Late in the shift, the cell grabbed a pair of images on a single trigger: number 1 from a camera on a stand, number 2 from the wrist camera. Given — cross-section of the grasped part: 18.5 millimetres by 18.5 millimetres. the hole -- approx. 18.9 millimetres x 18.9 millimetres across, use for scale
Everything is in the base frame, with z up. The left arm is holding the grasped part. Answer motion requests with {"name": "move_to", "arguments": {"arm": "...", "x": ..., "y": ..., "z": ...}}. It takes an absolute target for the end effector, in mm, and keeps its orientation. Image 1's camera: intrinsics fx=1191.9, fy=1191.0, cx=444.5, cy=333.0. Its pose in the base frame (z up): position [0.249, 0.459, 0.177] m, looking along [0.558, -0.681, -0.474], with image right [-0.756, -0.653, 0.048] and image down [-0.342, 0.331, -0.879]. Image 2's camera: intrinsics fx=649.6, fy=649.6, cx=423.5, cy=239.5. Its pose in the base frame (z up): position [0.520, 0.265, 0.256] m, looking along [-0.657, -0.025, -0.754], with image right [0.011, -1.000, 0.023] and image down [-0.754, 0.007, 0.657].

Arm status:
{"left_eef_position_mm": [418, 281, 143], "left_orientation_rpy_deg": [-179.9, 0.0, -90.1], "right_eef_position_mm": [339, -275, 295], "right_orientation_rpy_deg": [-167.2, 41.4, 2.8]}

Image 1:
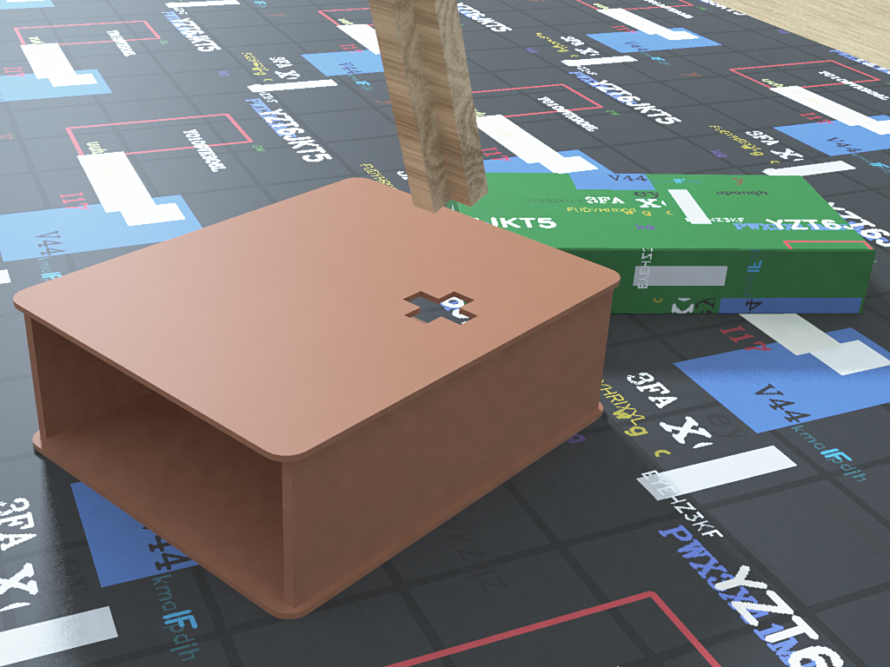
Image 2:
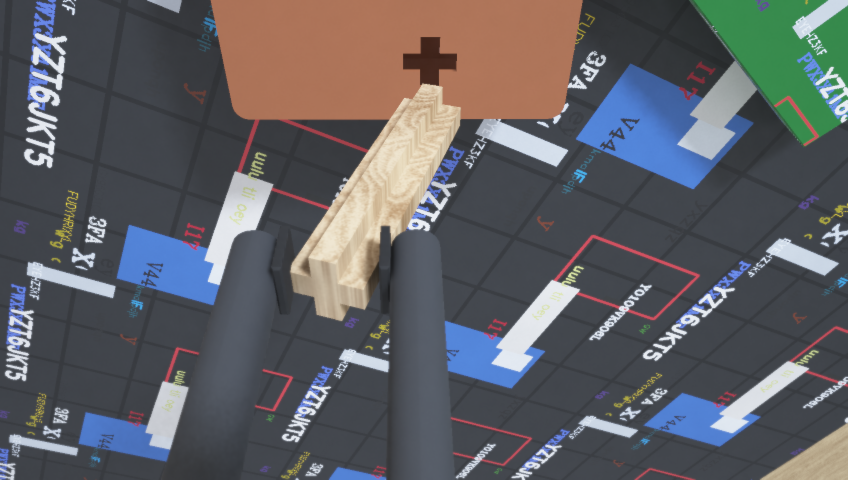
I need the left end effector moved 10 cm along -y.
{"name": "move_to", "arguments": {"arm": "left", "x": 418, "y": 181, "z": 143}}

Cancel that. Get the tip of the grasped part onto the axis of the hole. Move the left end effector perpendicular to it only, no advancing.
{"name": "move_to", "arguments": {"arm": "left", "x": 419, "y": 281, "z": 143}}
